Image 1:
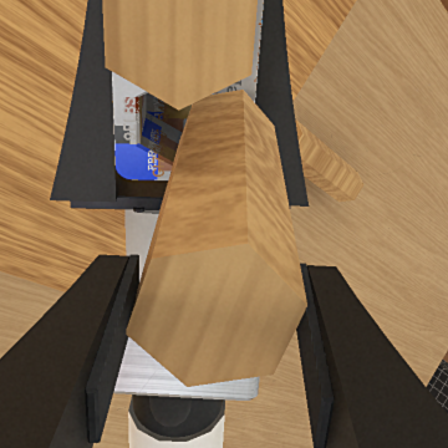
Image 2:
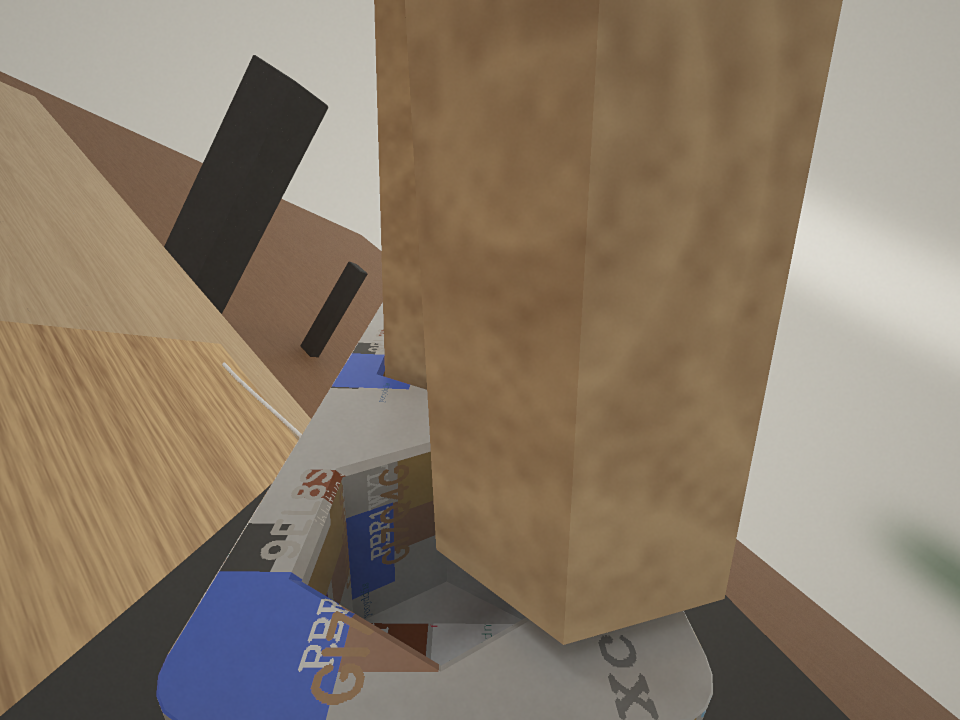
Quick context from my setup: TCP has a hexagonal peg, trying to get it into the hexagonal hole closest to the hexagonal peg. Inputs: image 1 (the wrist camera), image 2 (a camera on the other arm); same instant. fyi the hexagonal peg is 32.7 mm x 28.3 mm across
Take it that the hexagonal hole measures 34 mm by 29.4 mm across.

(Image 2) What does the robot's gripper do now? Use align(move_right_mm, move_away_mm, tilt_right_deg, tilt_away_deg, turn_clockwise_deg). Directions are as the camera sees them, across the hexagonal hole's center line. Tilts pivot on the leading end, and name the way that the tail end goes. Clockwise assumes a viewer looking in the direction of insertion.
align(-14.9, -0.3, 5, -4, -16)
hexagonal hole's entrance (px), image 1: (183, 123)
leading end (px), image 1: (226, 133)
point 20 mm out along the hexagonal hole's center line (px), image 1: (181, 149)
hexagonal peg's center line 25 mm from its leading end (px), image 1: (225, 160)
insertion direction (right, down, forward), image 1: [-0.09, -0.47, 0.88]
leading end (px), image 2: (574, 520)
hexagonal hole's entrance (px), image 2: (448, 517)
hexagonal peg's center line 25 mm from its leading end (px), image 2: (586, 310)
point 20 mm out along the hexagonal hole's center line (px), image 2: (453, 366)
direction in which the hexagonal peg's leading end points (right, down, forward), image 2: [0.01, 0.95, 0.32]
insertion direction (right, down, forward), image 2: [-0.06, 0.92, 0.39]
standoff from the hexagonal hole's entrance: 1.9 mm
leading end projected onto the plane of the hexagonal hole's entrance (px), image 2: (572, 532)
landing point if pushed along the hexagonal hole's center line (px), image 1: (226, 131)

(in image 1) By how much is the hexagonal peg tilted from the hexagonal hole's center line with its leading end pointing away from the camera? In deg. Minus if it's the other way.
5

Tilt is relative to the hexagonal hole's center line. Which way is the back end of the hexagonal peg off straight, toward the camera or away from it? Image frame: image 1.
Toward the camera, by 5°.

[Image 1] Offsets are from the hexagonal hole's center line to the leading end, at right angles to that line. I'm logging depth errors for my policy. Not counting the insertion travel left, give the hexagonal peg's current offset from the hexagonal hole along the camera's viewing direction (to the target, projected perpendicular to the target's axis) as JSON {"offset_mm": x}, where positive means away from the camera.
{"offset_mm": 3.1}

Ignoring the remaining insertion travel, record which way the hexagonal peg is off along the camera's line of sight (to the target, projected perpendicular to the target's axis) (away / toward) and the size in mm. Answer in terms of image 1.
Away, 3.1 mm
